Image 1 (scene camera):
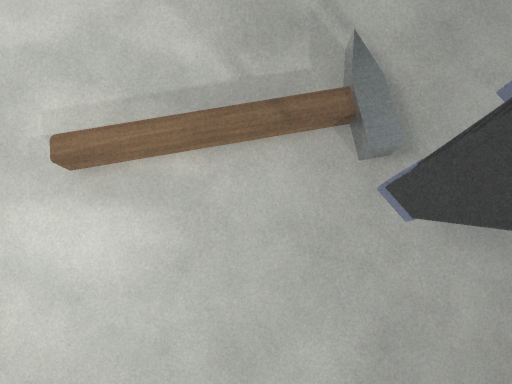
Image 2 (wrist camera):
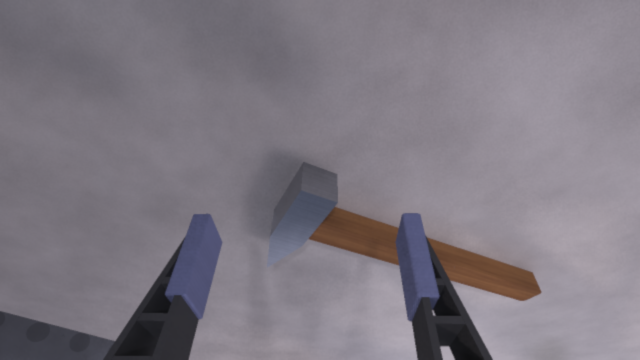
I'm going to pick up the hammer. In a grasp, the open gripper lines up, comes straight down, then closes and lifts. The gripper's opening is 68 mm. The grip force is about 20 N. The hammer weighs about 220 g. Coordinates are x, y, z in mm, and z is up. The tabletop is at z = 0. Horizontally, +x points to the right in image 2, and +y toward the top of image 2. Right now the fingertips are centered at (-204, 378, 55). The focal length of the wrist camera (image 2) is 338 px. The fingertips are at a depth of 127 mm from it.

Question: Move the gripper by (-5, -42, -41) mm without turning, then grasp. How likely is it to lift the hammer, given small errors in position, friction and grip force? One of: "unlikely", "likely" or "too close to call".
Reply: likely
